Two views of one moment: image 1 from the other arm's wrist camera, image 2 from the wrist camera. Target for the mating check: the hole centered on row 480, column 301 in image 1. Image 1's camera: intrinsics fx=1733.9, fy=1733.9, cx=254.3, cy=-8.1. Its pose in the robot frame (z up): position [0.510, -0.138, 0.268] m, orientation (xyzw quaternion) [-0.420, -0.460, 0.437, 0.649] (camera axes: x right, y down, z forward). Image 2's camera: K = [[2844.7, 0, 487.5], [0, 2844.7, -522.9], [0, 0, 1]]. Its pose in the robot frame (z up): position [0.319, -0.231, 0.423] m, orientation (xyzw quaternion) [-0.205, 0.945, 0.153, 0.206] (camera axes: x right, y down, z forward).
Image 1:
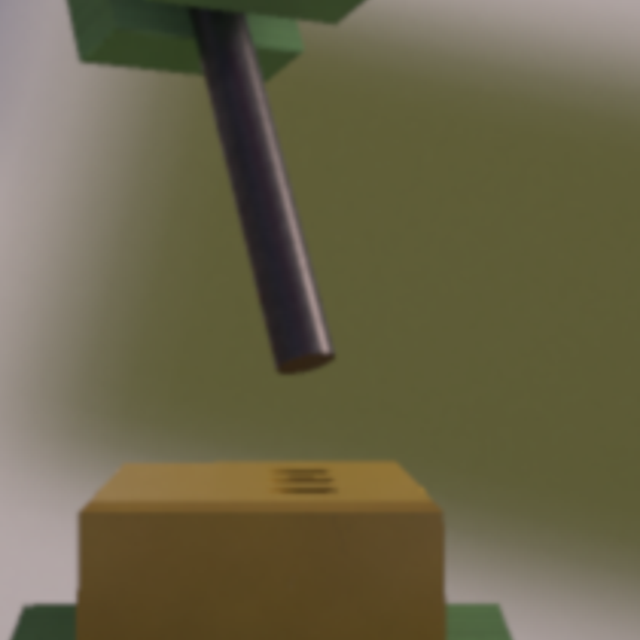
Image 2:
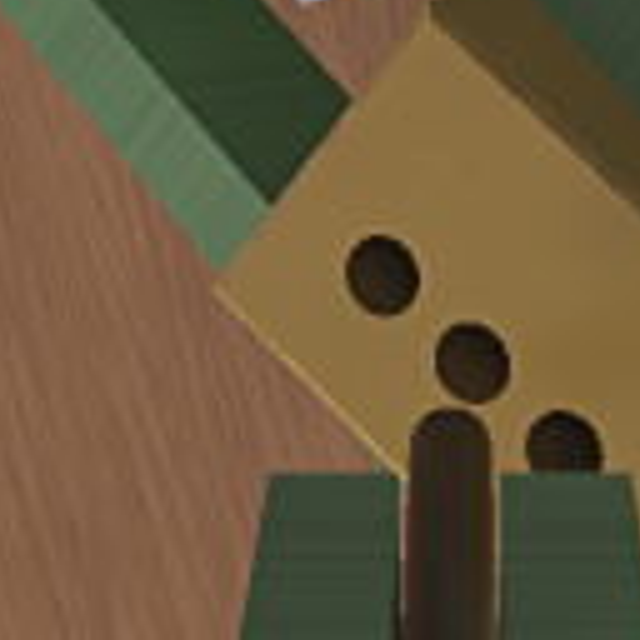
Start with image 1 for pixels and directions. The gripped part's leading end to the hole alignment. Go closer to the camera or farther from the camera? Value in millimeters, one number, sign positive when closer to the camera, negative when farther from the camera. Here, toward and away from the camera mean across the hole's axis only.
3
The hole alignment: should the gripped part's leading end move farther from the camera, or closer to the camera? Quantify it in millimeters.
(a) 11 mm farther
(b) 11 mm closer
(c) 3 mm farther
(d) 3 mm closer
d
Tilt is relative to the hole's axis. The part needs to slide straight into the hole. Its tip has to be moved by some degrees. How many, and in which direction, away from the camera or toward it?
17.4 degrees, away from the camera.
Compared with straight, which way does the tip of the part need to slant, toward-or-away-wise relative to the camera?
Away from the camera
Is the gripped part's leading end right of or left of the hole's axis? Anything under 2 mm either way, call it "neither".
neither
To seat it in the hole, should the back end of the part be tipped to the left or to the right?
right
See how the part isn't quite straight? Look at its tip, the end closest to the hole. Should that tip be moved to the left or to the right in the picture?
Left
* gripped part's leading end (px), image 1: (305, 363)
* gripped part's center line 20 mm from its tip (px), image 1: (255, 163)
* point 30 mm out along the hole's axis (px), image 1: (299, 137)
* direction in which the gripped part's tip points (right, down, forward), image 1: [0.23, 0.86, -0.46]
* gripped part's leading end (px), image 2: (450, 447)
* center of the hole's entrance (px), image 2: (472, 363)
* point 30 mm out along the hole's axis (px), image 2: (289, 504)
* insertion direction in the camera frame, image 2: [0.36, 0.01, 0.93]
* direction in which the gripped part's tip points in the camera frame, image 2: [-0.01, 0.00, 1.00]
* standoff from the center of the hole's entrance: 10 mm
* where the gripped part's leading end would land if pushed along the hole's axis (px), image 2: (503, 403)
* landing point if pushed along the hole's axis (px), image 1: (306, 476)
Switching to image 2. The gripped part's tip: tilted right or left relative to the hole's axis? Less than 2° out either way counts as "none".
left
